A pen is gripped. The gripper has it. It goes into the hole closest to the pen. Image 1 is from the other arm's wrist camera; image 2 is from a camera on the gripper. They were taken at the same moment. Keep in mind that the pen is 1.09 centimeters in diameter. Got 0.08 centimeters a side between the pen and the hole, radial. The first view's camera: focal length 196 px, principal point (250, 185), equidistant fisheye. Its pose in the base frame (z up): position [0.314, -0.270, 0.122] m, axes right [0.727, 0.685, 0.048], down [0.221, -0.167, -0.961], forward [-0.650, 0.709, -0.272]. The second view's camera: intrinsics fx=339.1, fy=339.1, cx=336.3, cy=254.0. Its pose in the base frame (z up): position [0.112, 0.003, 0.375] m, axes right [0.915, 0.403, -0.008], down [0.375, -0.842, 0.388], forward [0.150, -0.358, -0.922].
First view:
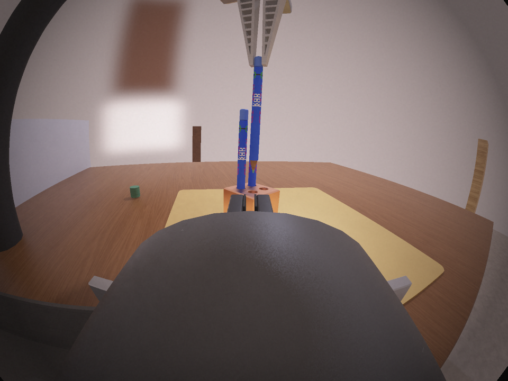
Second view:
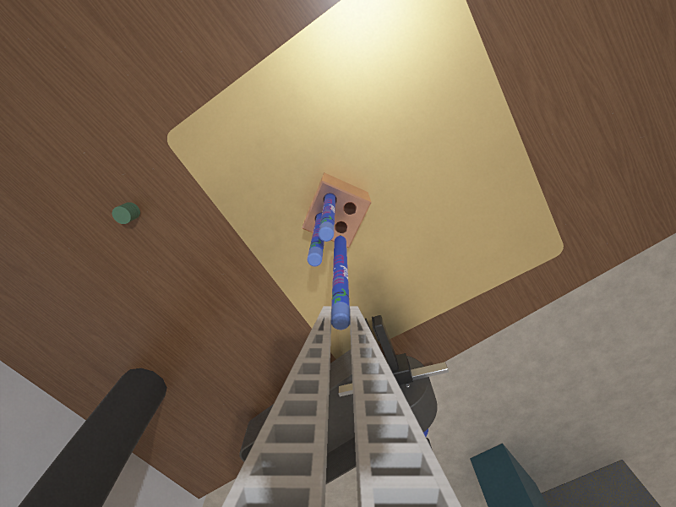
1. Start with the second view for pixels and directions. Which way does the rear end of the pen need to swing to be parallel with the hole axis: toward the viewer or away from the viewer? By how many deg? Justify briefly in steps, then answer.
Leading end at (340, 235)
50 mm back along its center line: (340, 255)
If it were straight, that would be at (340, 255)
The difference has a component of 0.0 px away from the viewer
At about 1.13 px/mm, that's 0.0 / 1.13 = 0.0 mm
Its rear end leans asin(0.0 / 50) = 0° that way
=> 0 deg
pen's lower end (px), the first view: (253, 173)
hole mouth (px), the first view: (252, 191)
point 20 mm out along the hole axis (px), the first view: (253, 176)
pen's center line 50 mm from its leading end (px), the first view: (255, 132)
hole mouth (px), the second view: (341, 227)
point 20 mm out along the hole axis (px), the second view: (341, 234)
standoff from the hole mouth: 23.9 mm
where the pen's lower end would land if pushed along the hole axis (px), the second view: (340, 227)
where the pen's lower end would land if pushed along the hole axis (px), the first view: (252, 191)
